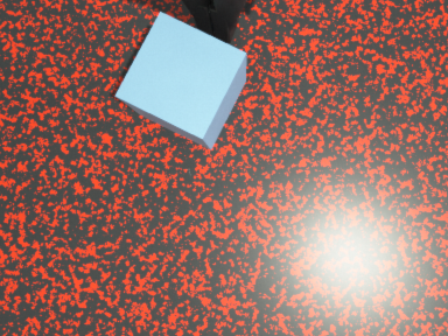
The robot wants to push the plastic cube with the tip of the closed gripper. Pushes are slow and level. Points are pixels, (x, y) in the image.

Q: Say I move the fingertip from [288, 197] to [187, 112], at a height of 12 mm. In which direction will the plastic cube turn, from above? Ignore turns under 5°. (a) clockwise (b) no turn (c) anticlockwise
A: a
